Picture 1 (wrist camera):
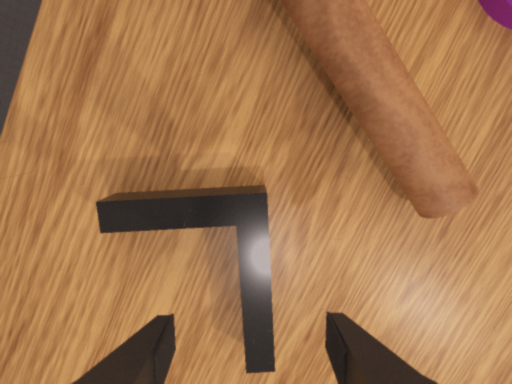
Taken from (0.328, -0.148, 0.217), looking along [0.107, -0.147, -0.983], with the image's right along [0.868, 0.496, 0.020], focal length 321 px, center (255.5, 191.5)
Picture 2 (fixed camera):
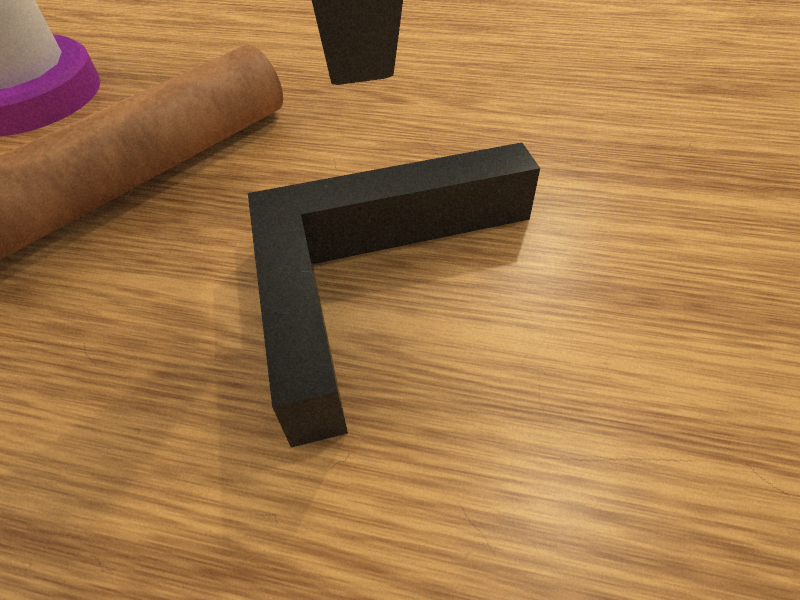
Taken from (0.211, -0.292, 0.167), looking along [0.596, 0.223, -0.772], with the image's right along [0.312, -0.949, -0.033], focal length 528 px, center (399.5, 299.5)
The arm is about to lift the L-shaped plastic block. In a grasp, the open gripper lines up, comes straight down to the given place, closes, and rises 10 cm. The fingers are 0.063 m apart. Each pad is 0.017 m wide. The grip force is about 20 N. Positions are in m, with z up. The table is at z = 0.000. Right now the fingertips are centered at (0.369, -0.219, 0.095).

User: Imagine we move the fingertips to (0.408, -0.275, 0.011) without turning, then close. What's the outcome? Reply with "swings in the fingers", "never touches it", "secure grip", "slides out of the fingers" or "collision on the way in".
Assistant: secure grip
